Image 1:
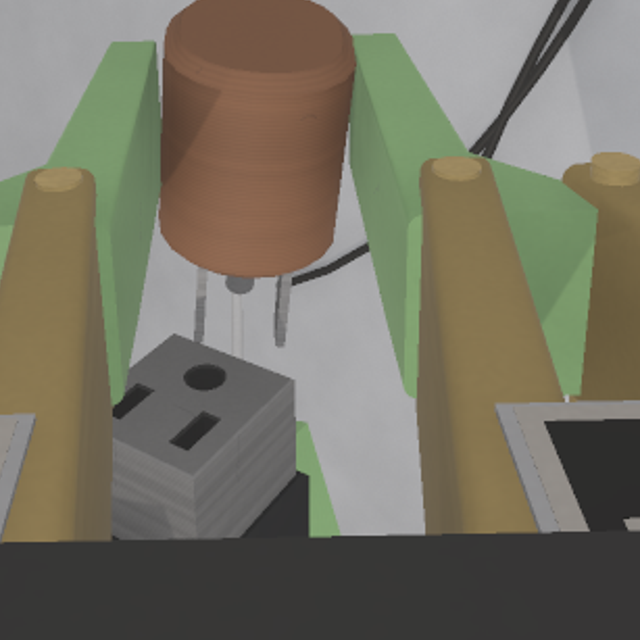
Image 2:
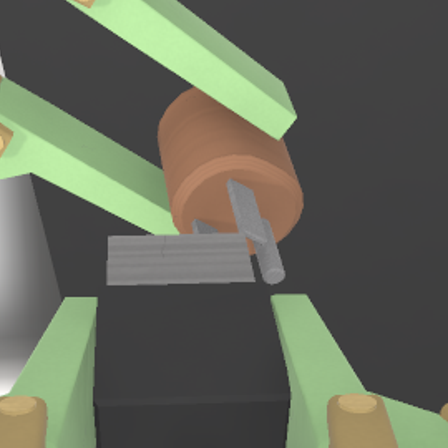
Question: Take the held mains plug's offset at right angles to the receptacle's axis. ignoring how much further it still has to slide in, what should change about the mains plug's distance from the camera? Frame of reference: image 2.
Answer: make it closer
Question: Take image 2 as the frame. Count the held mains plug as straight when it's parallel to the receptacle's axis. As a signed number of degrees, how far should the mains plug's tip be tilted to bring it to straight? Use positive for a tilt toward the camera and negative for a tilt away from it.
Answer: +10°
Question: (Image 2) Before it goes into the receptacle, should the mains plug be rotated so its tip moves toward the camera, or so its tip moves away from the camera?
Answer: It should be rotated so its tip moves toward the camera.
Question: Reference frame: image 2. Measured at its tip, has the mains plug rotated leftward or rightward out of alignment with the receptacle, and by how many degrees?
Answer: Rightward, 2°
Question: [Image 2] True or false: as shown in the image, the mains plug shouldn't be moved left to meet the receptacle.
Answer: False
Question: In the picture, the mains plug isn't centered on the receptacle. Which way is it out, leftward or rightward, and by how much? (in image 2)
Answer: Rightward, 16.3 mm
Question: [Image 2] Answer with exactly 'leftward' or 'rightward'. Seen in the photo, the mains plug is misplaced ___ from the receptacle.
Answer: rightward
